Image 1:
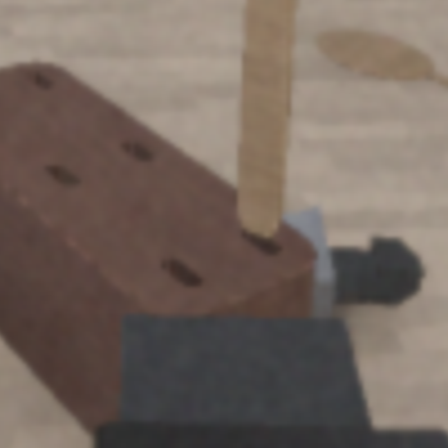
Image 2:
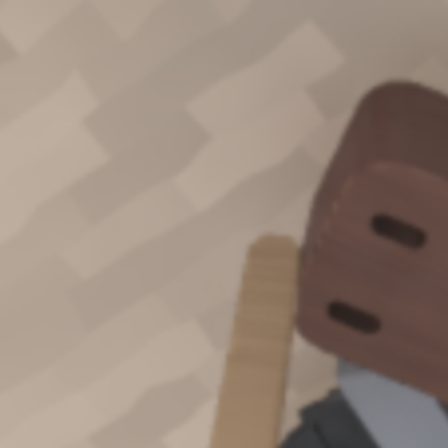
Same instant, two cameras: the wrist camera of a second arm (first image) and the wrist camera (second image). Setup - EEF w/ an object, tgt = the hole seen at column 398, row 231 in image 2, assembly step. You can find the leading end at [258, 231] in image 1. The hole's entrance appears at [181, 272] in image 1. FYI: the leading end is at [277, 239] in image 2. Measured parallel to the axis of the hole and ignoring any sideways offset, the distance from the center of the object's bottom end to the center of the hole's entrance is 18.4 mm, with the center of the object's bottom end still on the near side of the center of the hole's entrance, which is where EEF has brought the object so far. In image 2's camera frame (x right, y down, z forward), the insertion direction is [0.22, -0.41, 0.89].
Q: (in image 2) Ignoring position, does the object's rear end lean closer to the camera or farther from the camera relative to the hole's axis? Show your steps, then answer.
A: If it were straight, the object would be seen about 27° from end-on
It's seen about 30° from end-on
Its rear end leans 30 - 27 = 3° farther from the camera, so its leading end points closer to the camera
Final answer: farther

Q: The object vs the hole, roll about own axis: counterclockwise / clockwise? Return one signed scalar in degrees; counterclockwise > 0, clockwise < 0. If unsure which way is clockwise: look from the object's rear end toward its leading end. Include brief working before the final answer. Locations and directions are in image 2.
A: Across its leading end, its midline runs from [260, 237] to [294, 241]
Matched to the hole, that would run from [262, 233] to [292, 245]
So it's rolled about 18° counterclockwise
Final answer: 18

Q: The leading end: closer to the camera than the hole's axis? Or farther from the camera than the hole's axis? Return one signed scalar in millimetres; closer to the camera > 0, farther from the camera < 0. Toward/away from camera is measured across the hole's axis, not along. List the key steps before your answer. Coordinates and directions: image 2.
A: Image 2: leading end at [277, 239], hole at [398, 231]
Image 1: leading end at [258, 231], hole at [181, 272]
Let g be the gap along the axis, d the offset away from image 2's camera, and s the offset to the right in image 2
s ≈ -18.2 mm
In image 2 it looks 2.9 mm out along the axis: 0.43 g + 0.9 d + 0.08 s = 2.9
In image 1 it looks 6.9 mm out along the axis: 0.82 g + 0.45 d + 0.35 s = 6.9
Solving: g = 18.3 mm, d = -3.9 mm
Final answer: 3.9

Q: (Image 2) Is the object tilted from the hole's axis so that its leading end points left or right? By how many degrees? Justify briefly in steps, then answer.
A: Leading end at [277, 239]
50 mm back along its center line: [245, 440]
If it were straight, that would be at [230, 419]
The difference has a component of 18.1 px right
At about 8.34 px/mm, that's 18.1 / 8.34 = 2.2 mm
Its rear end leans asin(2.2 / 50) = 3° that way, so its leading end points left
Final answer: 3 degrees left

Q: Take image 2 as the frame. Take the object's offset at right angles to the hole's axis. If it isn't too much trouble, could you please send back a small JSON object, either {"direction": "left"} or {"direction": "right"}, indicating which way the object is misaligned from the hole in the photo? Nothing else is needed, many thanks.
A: {"direction": "left"}

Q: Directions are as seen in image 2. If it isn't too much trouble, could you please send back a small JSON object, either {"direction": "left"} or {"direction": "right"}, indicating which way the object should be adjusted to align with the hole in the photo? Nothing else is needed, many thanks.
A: {"direction": "right"}

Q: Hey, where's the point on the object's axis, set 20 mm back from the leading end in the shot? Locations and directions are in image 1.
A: [264, 114]

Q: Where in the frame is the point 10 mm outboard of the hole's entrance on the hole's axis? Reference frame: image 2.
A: [395, 258]

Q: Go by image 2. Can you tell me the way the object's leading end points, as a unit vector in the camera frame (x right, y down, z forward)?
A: [0.18, -0.46, 0.87]

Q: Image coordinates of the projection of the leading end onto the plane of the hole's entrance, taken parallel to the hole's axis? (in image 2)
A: [290, 190]

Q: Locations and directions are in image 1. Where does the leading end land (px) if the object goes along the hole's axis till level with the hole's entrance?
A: [252, 326]

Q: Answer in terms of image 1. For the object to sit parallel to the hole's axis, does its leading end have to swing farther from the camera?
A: yes

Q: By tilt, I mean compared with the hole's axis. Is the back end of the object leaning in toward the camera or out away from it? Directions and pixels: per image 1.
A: away
